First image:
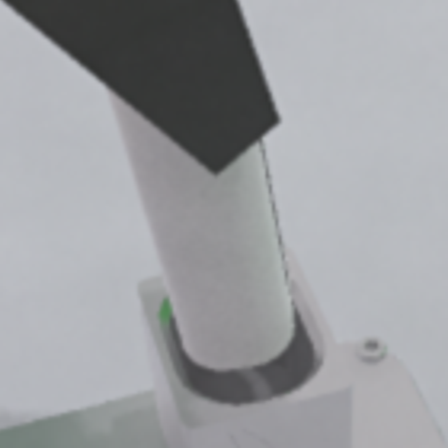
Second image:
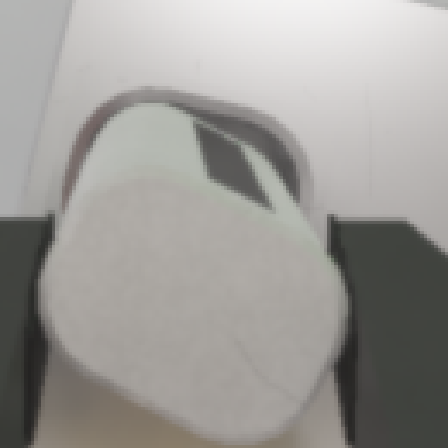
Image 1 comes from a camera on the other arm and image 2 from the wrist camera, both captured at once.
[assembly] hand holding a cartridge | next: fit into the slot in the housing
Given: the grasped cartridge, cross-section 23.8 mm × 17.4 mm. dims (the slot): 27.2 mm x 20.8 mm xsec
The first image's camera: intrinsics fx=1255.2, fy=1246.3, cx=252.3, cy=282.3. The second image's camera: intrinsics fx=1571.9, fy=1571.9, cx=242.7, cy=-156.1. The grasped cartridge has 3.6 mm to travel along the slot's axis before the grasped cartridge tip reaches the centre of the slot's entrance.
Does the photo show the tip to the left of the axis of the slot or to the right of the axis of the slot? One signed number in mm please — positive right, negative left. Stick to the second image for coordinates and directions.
-1
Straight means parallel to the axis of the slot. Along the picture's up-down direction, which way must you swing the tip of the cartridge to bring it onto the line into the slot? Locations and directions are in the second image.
Downward
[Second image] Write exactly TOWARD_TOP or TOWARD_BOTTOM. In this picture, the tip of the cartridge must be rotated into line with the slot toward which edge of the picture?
TOWARD_BOTTOM
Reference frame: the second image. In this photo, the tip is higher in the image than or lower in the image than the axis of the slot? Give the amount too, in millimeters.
0 mm
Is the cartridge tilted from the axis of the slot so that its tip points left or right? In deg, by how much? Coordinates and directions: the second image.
Left, 0.8°
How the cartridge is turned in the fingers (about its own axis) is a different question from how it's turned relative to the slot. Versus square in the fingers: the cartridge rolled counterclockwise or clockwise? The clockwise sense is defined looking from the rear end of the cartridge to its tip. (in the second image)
Clockwise
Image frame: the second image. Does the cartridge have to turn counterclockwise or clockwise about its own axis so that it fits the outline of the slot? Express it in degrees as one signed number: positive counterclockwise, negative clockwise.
14.3
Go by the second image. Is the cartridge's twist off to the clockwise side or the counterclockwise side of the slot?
clockwise
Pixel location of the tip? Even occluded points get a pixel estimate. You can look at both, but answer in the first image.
[237, 311]
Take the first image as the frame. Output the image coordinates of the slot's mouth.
[240, 331]
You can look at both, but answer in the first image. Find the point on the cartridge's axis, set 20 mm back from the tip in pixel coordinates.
[216, 225]
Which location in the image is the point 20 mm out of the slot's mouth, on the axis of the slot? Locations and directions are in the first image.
[232, 240]
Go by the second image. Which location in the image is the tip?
[180, 192]
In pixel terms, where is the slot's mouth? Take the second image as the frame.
[188, 194]
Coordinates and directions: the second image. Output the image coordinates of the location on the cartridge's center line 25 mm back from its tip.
[184, 224]
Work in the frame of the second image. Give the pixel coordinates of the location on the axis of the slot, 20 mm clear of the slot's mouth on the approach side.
[189, 197]
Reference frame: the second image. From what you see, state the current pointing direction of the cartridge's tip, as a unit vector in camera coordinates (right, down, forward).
[-0.06, 0.09, 0.99]
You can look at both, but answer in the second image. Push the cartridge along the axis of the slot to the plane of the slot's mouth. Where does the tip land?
[180, 192]
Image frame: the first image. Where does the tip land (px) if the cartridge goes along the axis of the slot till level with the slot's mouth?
[238, 326]
